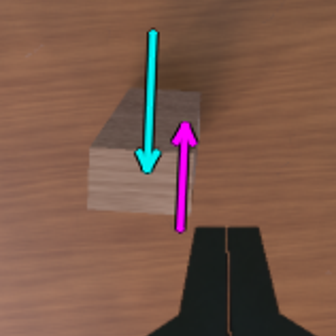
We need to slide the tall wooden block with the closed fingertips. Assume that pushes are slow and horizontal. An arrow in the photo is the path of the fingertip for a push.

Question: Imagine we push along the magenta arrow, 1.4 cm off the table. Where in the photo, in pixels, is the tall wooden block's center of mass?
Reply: [154, 140]

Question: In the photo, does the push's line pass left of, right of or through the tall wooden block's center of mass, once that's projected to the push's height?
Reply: Right of it

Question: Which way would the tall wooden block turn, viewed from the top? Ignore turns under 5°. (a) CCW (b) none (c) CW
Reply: a
